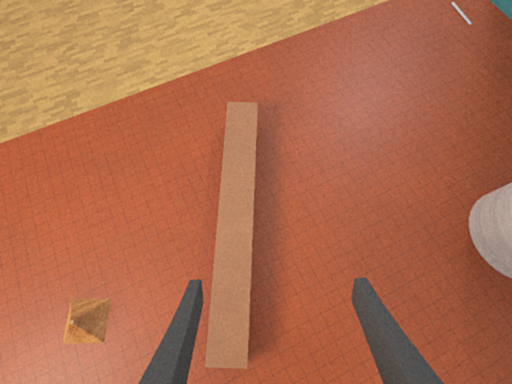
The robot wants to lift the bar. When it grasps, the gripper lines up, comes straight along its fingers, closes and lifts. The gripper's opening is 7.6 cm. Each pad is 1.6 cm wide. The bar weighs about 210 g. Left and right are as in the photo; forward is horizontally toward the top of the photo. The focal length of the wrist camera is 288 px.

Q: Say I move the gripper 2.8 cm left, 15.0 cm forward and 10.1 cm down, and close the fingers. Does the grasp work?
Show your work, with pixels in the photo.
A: Open fingertips: (202, 138) and (276, 138)
Their height above the table: 2.2 cm
Way in: clear.
The fingers overlap it by 2.0 cm from their tips.
Width at the pads: 3.1 cm
Once gripped, the pads press on it head-on.
Weight: about 210 g
Center of mass: (236, 217)
The pads can hold that.
Answer: Yes.
